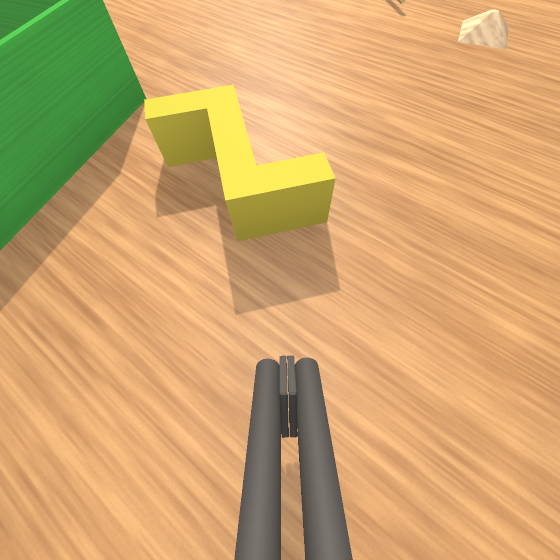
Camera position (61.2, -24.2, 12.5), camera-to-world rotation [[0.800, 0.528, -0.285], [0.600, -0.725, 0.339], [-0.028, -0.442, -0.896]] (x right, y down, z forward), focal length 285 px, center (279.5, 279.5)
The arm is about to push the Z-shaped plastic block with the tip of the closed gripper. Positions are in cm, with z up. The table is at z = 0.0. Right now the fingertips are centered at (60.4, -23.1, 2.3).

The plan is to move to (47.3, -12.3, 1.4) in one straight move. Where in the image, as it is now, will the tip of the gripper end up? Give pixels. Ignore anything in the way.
(221, 103)

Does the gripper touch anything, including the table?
Yes.
